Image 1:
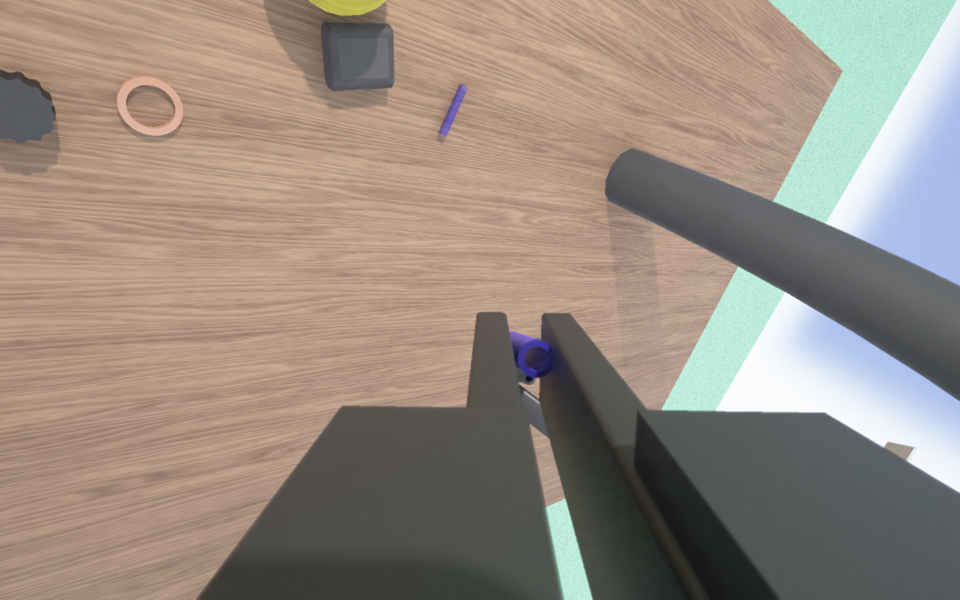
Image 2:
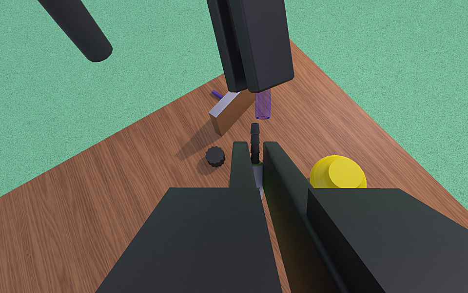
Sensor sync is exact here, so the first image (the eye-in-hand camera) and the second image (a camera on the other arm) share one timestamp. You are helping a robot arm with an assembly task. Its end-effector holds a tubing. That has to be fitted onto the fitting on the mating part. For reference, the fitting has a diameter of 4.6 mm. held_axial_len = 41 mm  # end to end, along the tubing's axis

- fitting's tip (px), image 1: (529, 378)
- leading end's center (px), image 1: (512, 344)
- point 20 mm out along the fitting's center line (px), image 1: (542, 389)
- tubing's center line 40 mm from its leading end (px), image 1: (535, 358)
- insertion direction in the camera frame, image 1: [-0.05, 0.03, 1.00]
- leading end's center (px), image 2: (262, 117)
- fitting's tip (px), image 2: (255, 123)
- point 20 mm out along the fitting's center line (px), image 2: (255, 79)
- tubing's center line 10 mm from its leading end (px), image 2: (262, 97)
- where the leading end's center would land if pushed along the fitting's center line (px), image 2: (262, 119)
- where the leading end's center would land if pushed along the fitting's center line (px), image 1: (511, 344)
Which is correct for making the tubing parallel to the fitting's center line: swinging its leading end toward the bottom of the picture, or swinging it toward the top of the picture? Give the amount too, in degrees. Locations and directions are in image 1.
0 deg
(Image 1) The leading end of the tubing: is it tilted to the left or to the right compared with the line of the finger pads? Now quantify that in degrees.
left, 4 deg
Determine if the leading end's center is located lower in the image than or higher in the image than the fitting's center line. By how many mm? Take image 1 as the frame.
higher, 9.5 mm
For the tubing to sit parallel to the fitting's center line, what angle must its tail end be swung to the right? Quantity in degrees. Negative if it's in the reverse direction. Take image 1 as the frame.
0
